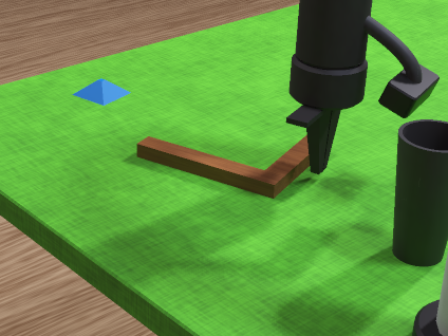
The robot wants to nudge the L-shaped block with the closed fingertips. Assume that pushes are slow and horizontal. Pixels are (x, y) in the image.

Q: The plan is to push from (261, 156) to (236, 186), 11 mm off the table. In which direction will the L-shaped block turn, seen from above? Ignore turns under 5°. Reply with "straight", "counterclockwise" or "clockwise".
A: clockwise
